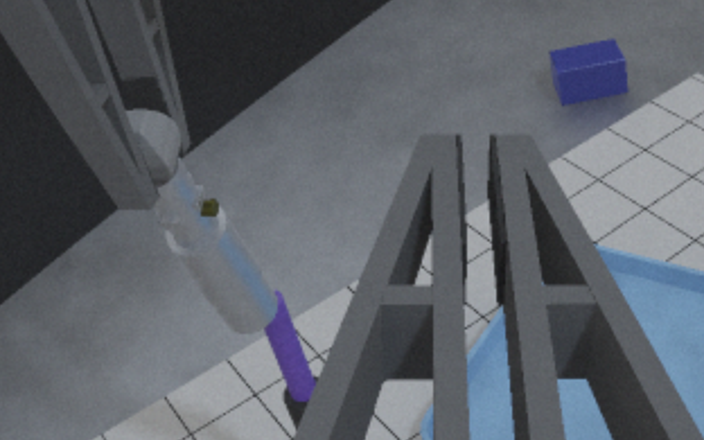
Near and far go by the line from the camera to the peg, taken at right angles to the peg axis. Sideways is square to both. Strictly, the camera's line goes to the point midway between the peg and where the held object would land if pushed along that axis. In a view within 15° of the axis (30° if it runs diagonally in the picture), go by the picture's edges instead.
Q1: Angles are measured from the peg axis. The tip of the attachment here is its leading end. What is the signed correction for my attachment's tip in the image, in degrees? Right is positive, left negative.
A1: -7°
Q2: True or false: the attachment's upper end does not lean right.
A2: true
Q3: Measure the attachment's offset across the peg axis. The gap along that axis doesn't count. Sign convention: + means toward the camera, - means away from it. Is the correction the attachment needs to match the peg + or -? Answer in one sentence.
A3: The correction is -.
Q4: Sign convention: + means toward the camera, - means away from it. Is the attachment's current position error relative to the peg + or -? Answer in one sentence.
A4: The error is +.
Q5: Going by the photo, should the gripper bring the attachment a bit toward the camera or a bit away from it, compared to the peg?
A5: A bit away from the camera, 3.0 mm.
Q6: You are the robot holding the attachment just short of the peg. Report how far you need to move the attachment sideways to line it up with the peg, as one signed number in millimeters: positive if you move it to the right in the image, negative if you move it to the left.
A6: +5.1 mm
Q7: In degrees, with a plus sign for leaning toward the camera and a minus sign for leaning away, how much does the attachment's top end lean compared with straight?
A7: +17°
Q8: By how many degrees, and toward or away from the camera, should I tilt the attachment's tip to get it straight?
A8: 17 degrees, toward the camera.
